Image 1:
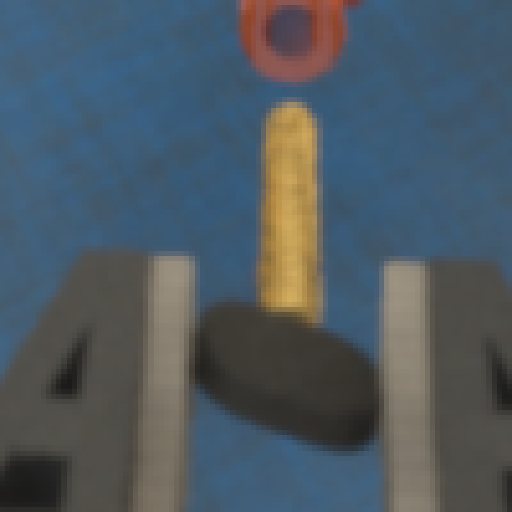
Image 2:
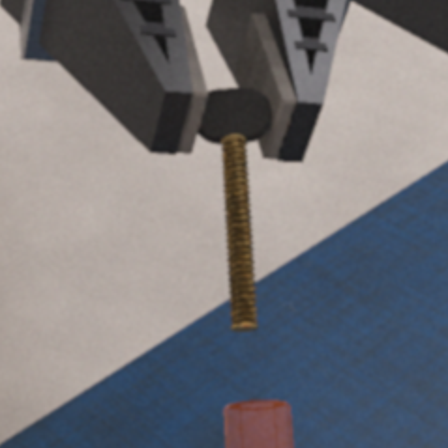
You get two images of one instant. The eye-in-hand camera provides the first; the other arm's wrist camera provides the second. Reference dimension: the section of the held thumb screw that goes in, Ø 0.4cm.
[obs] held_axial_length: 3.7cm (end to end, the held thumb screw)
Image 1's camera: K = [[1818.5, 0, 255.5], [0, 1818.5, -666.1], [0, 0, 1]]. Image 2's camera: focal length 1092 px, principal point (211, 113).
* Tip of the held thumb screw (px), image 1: (291, 128)
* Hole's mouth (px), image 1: (292, 32)
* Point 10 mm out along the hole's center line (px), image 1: (291, 82)
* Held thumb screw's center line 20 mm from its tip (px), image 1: (289, 260)
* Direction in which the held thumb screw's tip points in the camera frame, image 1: [0.03, 0.00, 1.00]
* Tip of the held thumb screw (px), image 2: (244, 329)
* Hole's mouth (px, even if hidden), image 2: (257, 405)
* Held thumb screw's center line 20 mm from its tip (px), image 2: (236, 194)
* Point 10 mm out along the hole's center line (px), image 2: (252, 330)
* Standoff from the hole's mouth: 10.9 mm
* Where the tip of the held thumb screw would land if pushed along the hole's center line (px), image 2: (249, 409)
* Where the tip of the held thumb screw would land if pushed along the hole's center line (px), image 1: (292, 70)
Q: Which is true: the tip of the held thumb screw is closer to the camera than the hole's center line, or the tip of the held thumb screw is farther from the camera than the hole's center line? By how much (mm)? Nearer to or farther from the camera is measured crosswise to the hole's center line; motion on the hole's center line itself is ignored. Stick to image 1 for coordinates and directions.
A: 3.2 mm farther
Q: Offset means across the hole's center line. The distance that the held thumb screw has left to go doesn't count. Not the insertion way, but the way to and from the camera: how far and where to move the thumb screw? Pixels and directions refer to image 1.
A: 3.2 mm closer to the camera
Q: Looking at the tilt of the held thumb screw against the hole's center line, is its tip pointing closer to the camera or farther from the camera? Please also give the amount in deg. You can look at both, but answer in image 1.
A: 0°
